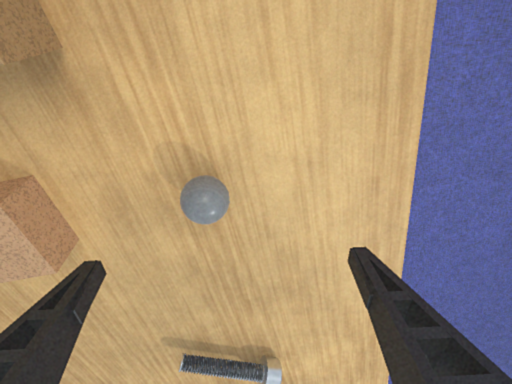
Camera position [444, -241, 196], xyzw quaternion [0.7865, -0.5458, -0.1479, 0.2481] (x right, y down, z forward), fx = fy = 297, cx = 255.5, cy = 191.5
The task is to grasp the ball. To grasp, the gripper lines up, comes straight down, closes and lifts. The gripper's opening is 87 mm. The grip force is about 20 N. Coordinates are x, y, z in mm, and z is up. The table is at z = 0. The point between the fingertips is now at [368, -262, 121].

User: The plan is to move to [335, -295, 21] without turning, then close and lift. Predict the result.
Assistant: A finger hits the ball on the way in.

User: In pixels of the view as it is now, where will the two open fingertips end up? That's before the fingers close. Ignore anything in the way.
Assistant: [201, 201] and [322, 195]

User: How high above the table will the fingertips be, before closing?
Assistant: 21 mm

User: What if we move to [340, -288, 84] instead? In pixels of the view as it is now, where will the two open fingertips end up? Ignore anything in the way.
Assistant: [177, 259] and [342, 250]

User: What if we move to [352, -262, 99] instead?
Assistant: [120, 251] and [315, 241]

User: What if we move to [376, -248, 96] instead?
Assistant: [94, 198] and [310, 188]

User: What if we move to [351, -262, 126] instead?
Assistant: [94, 306] and [329, 294]
